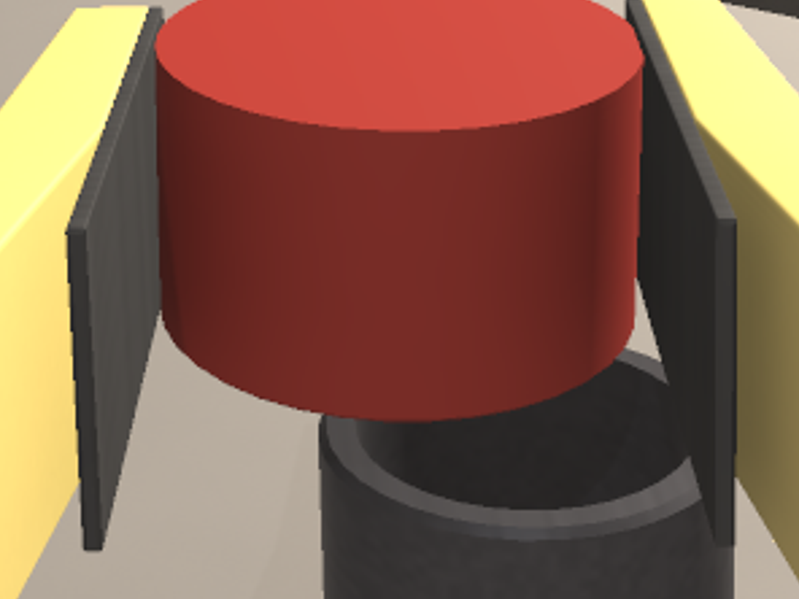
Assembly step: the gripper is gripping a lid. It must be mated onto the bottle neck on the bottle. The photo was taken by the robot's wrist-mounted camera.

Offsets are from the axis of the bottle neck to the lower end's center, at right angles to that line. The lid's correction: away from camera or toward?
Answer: Away from the camera.
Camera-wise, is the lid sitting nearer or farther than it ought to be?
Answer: nearer
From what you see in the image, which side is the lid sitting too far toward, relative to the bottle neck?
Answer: The left
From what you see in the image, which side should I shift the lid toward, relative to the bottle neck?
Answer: The right
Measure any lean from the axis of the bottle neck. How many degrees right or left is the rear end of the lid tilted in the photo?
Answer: 2° right.
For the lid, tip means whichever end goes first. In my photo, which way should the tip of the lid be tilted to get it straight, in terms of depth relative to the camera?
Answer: Toward the camera
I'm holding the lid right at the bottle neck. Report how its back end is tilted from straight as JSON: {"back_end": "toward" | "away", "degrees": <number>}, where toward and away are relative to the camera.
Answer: {"back_end": "toward", "degrees": 2}
